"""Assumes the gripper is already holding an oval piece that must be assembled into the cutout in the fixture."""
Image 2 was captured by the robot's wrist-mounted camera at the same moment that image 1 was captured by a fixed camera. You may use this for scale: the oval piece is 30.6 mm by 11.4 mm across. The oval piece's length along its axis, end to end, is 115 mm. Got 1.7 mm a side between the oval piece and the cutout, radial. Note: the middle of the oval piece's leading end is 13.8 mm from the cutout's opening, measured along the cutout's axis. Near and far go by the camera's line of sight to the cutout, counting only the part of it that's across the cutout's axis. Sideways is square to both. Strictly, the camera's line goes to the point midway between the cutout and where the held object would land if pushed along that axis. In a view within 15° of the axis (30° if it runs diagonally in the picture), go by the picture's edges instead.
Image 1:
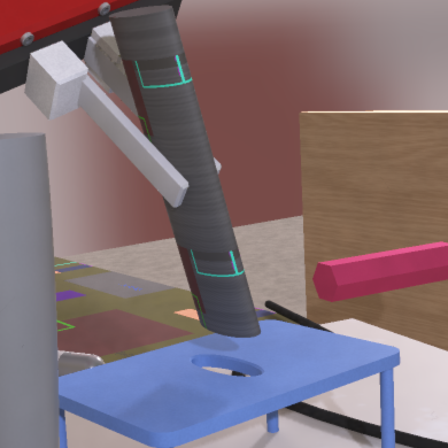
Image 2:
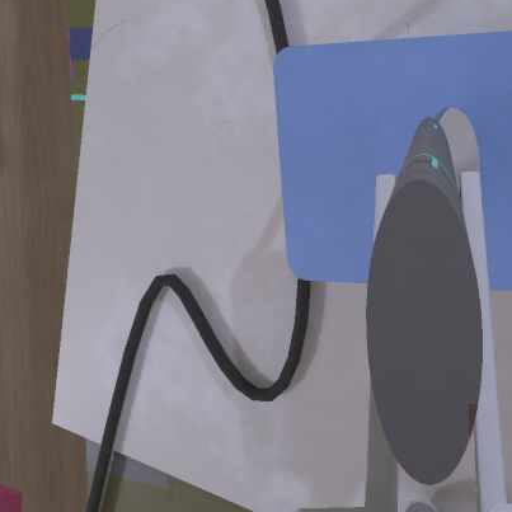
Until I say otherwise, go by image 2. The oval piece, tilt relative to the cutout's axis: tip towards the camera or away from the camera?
Away

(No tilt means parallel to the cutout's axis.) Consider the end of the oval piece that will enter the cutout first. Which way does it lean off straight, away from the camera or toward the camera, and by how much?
Away from the camera, 16°

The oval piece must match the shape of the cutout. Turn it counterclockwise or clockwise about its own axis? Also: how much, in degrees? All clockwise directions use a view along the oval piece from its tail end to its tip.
1° counterclockwise

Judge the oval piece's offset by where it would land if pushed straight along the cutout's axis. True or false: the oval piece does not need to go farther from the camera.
True

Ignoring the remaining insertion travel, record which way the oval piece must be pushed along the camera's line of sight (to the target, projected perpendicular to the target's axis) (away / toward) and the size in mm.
Toward, 1.9 mm

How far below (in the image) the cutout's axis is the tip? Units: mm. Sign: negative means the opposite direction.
-1.5
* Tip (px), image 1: [229, 326]
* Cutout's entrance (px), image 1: [225, 364]
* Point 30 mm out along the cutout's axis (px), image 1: [221, 283]
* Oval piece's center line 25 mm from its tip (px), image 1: [211, 264]
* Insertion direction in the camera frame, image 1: [0.06, 0.99, 0.16]
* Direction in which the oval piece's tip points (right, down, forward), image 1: [0.26, 0.90, 0.35]
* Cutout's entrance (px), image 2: [454, 167]
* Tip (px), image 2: [431, 174]
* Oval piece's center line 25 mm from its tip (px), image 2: [430, 189]
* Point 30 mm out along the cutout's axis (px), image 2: [421, 187]
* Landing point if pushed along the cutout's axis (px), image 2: [445, 166]
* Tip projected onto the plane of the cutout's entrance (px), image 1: [231, 363]
